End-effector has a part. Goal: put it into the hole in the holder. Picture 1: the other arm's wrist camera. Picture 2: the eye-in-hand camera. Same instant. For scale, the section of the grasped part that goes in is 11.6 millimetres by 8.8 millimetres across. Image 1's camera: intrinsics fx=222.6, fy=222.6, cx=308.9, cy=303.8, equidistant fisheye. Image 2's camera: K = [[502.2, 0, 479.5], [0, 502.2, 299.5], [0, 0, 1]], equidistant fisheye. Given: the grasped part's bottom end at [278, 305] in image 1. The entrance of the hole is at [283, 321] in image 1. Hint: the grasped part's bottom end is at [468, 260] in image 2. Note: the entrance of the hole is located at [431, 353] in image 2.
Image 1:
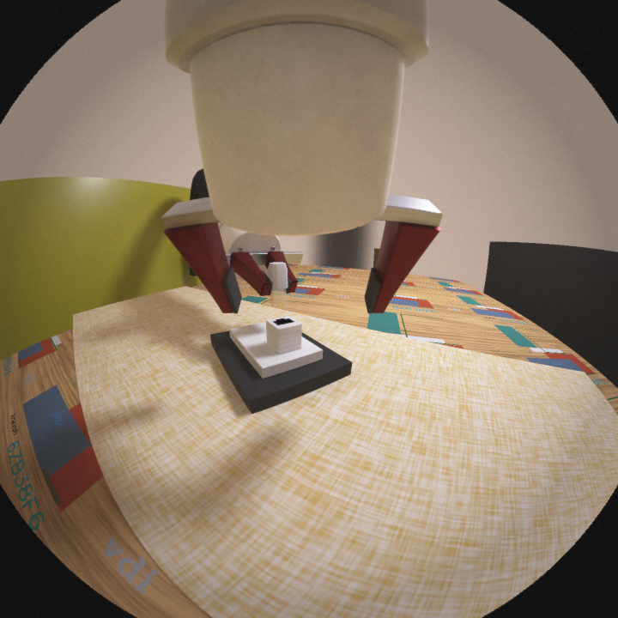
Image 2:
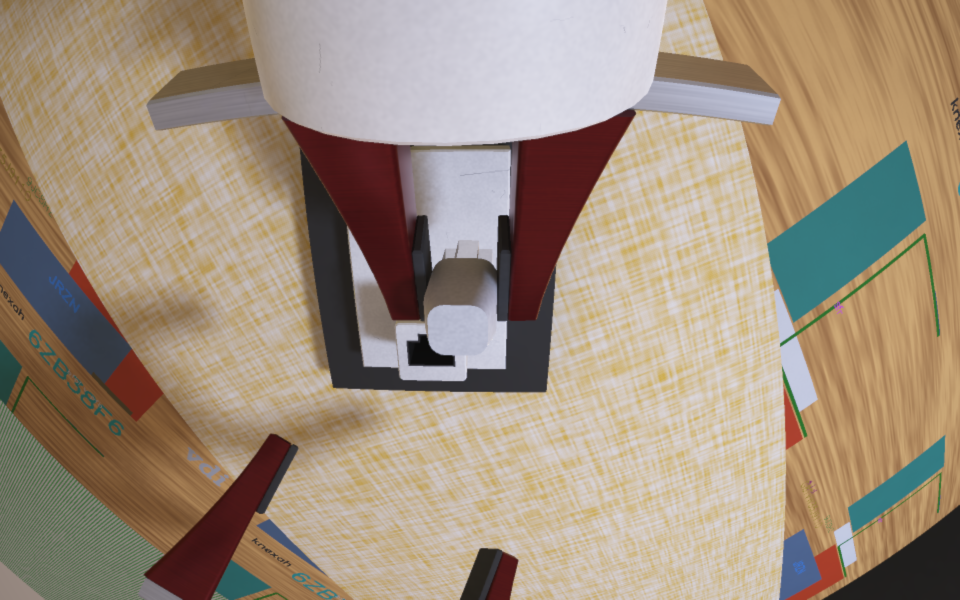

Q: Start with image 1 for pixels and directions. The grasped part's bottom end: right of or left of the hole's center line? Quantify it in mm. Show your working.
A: Tip at [278, 305], hole at [283, 321]
Gap along the axis ≈ 2.4 mm
Pushed straight in, it lands at [278, 308]
Its miss has a component of 5.2 px left
Scale that way ≈ 1.31 px/mm
Offset = 5.2 / 1.31 = 4.0 mm
=> left, 4.0 mm
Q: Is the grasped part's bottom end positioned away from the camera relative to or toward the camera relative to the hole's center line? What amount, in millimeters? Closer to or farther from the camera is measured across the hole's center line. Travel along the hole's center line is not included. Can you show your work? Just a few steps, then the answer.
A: Image 1: tip at [278, 305], hole at [283, 321]
Image 2: tip at [468, 260], hole at [431, 353]
Let g be the gap along the axis, d the offset away from image 1's camera, and s the offset to the right in image 1
s ≈ -3.9 mm
In image 1 it looks 13.1 mm out along the axis: 0.93 g + 0.36 d = 13.1
In image 2 it looks -24.3 mm out along the axis: 0.54 g - 0.81 d + 0.24 s = -24.3
Solving: g = 2.3 mm, d = 30.4 mm
=> away, 30.4 mm
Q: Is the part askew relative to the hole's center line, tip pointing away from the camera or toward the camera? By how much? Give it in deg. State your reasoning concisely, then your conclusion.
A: If it were straight, the part would be seen about 73° from end-on
It's seen about 73° from end-on
Its rear end leans 73 - 73 = 0°
=> 0 deg
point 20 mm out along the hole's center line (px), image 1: [283, 293]
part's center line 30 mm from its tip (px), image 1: [277, 269]
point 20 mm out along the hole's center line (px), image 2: [423, 396]
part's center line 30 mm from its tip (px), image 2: [459, 317]
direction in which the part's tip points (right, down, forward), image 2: [0.04, -0.44, 0.90]
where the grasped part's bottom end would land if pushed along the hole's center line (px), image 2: [469, 257]
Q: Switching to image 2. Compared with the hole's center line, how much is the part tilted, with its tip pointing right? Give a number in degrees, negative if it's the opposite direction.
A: 1
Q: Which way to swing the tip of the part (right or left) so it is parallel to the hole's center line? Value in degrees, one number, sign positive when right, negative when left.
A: -1
